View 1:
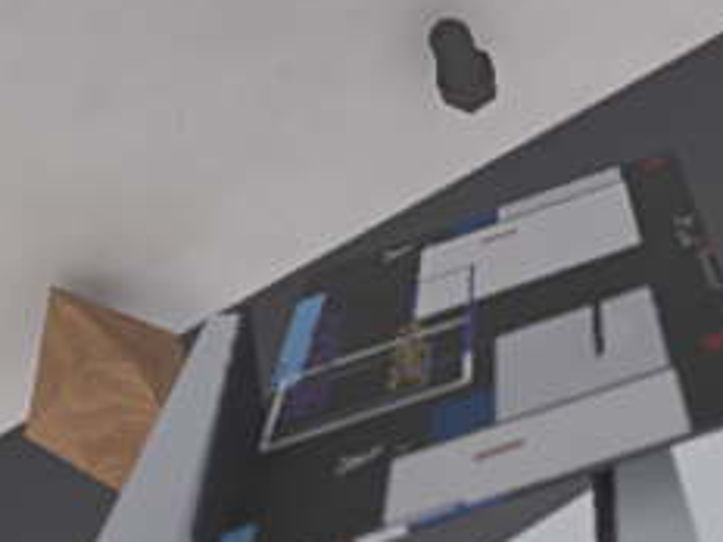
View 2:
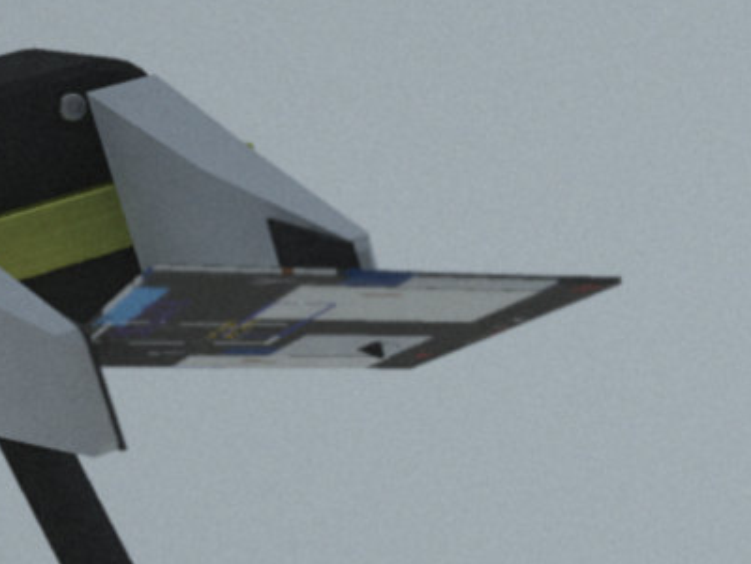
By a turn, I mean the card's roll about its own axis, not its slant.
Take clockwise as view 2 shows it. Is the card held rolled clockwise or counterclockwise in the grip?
Clockwise
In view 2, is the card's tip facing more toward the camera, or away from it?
Toward
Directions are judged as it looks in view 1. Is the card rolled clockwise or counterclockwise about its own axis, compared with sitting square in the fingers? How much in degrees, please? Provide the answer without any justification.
Counterclockwise, 20°
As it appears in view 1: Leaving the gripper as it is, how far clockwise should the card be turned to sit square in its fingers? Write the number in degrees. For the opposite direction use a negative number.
+20
